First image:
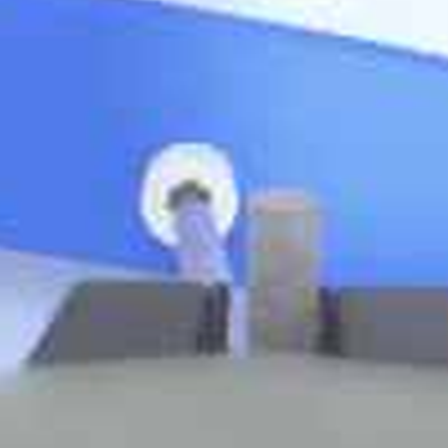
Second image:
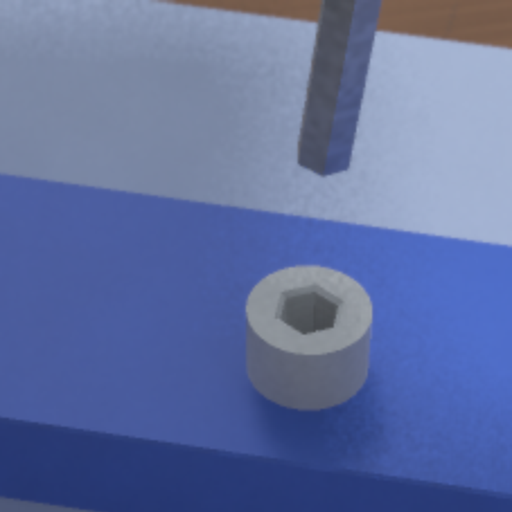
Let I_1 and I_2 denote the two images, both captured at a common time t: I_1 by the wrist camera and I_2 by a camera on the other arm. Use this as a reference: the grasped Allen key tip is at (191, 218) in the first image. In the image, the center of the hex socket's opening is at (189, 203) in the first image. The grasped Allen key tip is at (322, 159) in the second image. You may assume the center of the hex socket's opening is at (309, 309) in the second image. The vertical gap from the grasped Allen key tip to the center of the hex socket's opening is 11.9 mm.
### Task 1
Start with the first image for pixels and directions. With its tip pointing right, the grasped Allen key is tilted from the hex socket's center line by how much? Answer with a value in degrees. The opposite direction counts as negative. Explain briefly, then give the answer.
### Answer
Tip at (191, 218)
10 mm back along its center line: (201, 256)
If it were straight, that would be at (188, 254)
The difference has a component of 13.2 px right
At about 12.24 px/mm, that's 13.2 / 12.24 = 1.1 mm
Its back end leans asin(1.1 / 10) = 6° that way, so its tip points left
Final answer: -6
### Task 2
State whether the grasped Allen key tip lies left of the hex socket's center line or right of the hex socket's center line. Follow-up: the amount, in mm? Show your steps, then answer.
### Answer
Tip at (191, 218), hex socket at (189, 203)
Gap along the axis ≈ 11.9 mm
Pushed straight in, it lands at (195, 181)
Its miss has a component of 4.0 px right
Scale that way ≈ 10.52 px/mm
Offset = 4.0 / 10.52 = 0.4 mm
Final answer: 0.4 mm right
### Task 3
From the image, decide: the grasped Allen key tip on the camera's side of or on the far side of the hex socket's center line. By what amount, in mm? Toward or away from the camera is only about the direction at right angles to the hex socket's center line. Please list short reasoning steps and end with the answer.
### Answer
The first image: tip at (191, 218), hex socket at (189, 203)
The second image: tip at (322, 159), hex socket at (309, 309)
Let g be the gap along the axis, d the offset away from the first image's camera, and s the offset to the right in the first image
s ≈ 0.4 mm
In the first image it looks 1.3 mm out along the axis: 0.29 g + 0.96 d = 1.3
In the second image it looks 10.0 mm out along the axis: 0.72 g - 0.7 d - 0.05 s = 10.0
Solving: g = 11.8 mm, d = -2.2 mm
Final answer: 2.2 mm to the camera's side
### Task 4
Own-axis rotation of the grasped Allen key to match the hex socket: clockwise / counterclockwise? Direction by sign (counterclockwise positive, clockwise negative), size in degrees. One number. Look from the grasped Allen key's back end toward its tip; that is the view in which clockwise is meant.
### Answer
-10
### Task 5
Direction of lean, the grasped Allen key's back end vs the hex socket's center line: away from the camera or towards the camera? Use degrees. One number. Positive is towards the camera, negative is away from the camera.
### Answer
-1
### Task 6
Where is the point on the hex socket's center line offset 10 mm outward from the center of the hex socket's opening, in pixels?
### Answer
(185, 234)
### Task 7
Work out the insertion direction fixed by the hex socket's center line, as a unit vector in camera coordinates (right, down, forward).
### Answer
[0.02, -0.49, 0.87]
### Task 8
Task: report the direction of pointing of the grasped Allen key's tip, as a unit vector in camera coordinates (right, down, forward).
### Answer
[-0.08, -0.50, 0.86]
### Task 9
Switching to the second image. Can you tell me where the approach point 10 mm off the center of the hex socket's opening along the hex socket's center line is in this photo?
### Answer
(313, 202)
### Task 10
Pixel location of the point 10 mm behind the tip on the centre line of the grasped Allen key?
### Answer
(344, 38)
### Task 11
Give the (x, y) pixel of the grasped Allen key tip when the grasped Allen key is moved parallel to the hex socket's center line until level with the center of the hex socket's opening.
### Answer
(317, 288)
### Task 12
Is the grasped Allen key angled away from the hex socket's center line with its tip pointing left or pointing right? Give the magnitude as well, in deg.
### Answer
6° left
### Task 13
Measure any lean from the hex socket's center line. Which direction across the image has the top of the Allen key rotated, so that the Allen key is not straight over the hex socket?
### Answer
Right
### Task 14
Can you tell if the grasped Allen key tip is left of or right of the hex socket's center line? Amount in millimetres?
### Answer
0.5 mm right
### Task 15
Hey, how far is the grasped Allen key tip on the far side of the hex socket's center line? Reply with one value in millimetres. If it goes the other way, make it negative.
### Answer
2.2
